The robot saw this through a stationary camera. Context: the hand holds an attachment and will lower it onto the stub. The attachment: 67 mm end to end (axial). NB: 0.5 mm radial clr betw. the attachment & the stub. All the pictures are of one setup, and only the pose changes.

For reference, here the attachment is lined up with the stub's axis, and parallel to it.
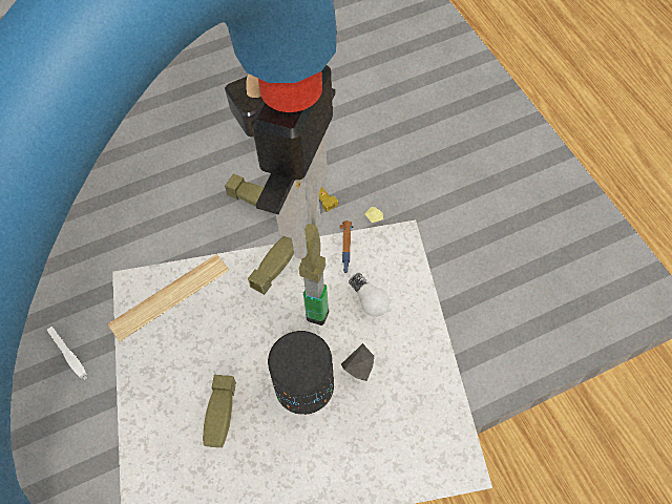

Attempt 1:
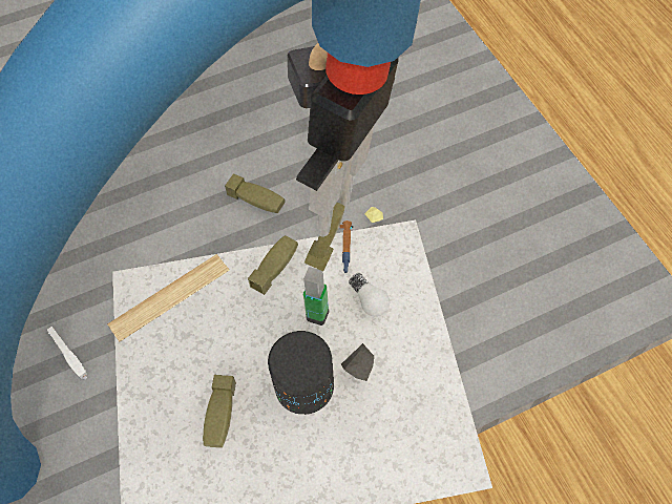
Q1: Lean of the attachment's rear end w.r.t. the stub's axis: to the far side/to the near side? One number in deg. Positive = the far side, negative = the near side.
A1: 11

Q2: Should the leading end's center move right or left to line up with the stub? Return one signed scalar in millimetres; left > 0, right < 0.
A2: 4.7
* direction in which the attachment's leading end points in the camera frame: [-0.28, 0.66, 0.70]

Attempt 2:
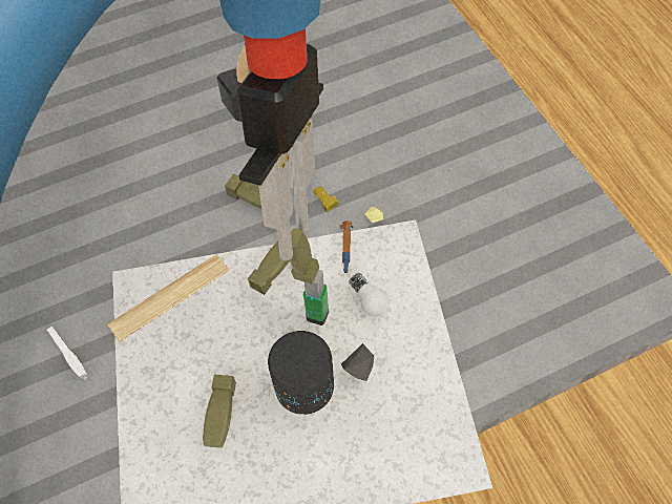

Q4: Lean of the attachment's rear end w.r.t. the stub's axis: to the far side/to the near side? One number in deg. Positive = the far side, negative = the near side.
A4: -2

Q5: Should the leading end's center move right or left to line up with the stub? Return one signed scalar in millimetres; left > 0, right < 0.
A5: -5.9
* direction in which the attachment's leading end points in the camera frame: [0.12, 0.47, 0.87]

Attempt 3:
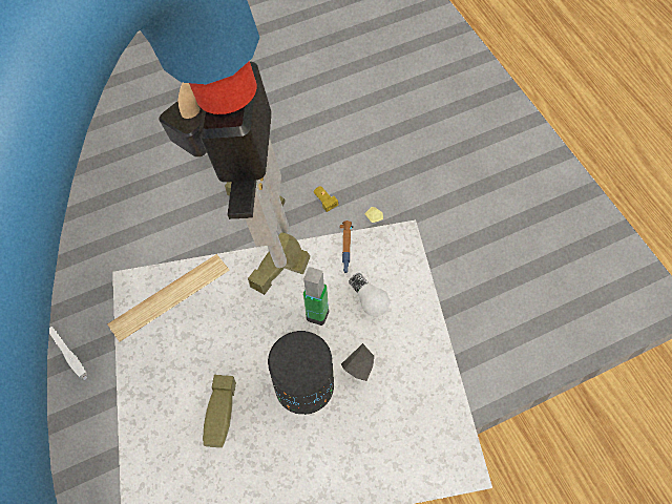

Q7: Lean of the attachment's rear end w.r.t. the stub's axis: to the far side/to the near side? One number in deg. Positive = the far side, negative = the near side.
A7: -15

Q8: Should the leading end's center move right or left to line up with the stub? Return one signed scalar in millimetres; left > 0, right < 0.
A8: -13.0
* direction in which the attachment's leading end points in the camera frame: [0.15, 0.25, 0.96]

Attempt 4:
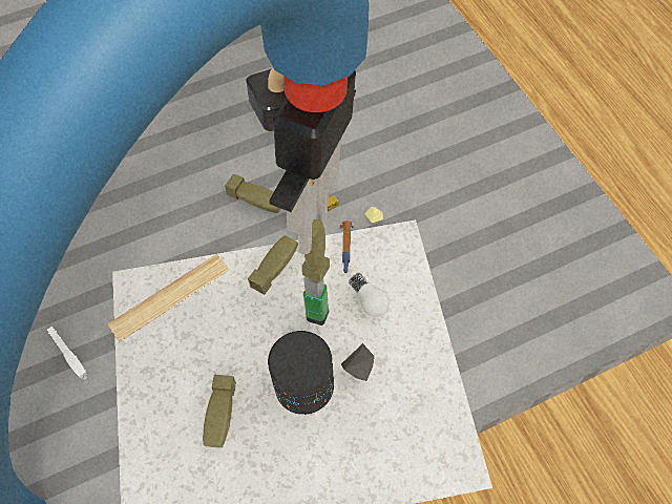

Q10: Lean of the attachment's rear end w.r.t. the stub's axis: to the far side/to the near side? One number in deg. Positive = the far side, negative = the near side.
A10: 4

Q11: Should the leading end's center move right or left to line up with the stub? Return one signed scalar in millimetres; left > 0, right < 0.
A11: 2.8
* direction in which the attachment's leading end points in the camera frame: [0.00, 0.57, 0.82]

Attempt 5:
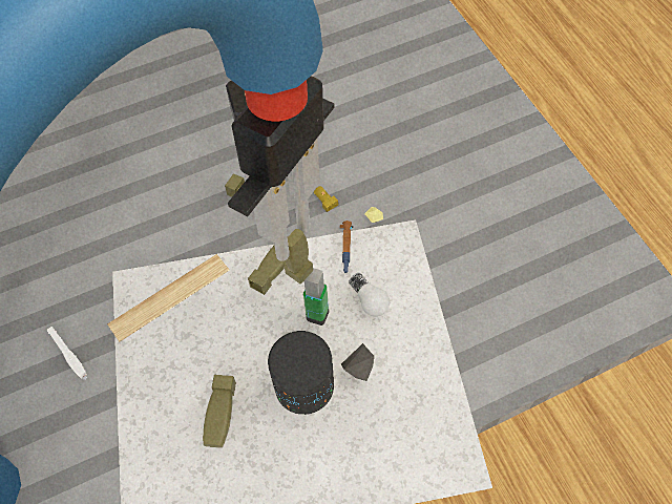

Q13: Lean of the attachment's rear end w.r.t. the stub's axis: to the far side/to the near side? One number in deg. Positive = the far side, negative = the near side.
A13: -3

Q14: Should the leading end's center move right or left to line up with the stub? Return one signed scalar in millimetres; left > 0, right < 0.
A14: -12.6
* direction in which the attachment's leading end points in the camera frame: [0.02, 0.46, 0.89]

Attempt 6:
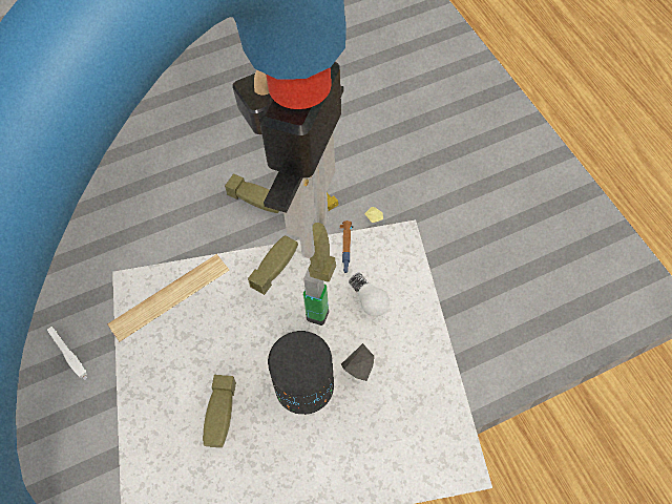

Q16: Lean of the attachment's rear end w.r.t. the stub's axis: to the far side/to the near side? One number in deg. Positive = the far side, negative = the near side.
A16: 1

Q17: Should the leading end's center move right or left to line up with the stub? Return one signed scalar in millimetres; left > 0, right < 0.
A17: 9.4
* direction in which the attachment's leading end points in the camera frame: [0.08, 0.52, 0.85]

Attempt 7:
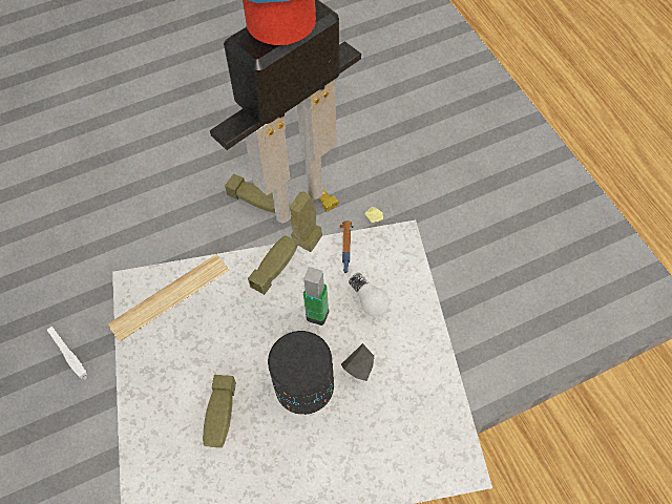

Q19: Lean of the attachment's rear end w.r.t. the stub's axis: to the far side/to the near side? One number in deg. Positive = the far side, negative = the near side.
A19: -6

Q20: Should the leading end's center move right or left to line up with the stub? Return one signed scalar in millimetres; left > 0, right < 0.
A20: -1.6
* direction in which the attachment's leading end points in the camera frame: [0.05, 0.42, 0.91]
